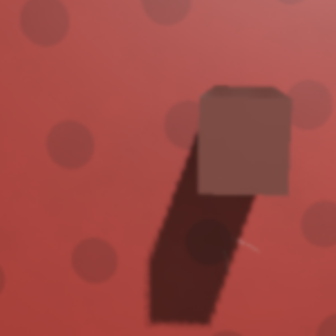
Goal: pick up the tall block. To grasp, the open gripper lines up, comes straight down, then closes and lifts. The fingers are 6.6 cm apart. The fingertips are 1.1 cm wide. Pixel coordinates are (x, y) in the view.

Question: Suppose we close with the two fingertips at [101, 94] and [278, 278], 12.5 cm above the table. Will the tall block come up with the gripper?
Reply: No
